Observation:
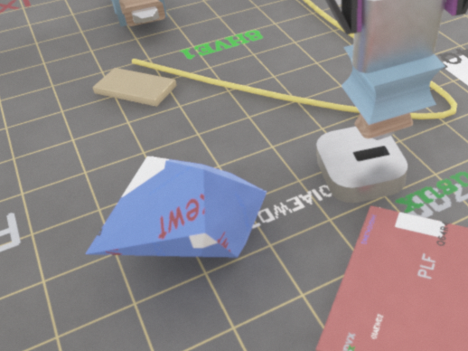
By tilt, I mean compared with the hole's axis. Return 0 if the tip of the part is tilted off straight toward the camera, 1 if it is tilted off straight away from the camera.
1
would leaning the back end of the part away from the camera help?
yes
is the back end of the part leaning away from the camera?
no
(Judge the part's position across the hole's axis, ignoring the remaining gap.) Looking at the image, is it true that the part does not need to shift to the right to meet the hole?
Yes
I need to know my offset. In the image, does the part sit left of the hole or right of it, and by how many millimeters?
Right of it, 4 mm
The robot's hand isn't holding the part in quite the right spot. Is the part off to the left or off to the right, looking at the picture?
It's off to the right.
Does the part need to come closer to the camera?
Yes.
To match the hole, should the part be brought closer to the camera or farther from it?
Closer
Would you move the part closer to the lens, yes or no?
Yes
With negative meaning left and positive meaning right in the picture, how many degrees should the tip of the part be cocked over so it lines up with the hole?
3.1°
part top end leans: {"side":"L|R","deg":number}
{"side":"R","deg":3.1}
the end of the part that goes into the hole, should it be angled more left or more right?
right
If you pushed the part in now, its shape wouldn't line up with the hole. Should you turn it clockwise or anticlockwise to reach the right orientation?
Turn it clockwise.
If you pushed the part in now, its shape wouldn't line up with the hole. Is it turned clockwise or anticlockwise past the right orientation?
It's turned anticlockwise past it.
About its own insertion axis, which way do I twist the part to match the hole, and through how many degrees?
Clockwise, through 7.6 degrees.
